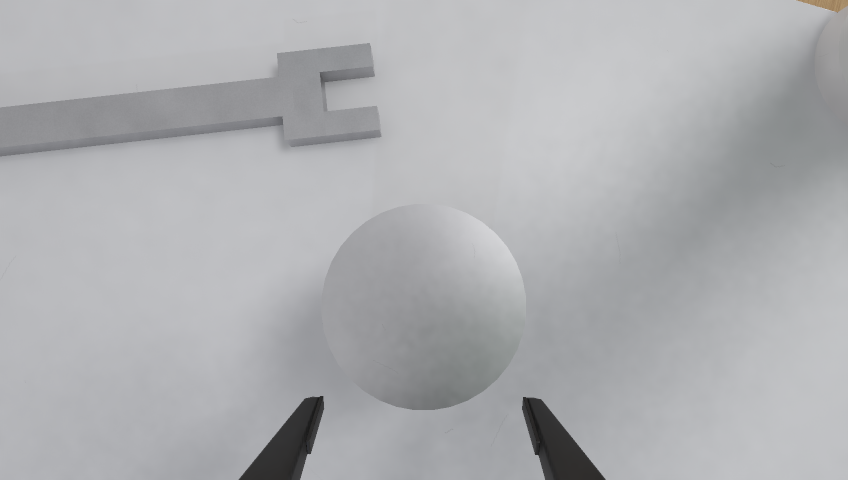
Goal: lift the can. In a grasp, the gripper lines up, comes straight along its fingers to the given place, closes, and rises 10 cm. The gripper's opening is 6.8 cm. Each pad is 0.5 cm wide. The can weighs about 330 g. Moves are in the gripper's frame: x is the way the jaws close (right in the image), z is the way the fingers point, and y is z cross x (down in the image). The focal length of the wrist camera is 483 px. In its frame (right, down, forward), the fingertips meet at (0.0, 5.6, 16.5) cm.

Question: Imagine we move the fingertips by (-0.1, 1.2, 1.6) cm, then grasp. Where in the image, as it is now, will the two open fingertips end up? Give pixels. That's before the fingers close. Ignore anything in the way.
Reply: (330, 400) and (508, 401)

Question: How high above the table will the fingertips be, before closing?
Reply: 8.9 cm

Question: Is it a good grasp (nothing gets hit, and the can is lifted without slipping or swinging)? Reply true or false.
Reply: false

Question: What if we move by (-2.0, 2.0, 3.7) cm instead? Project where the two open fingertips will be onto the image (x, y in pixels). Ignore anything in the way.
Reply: (296, 383) and (455, 384)
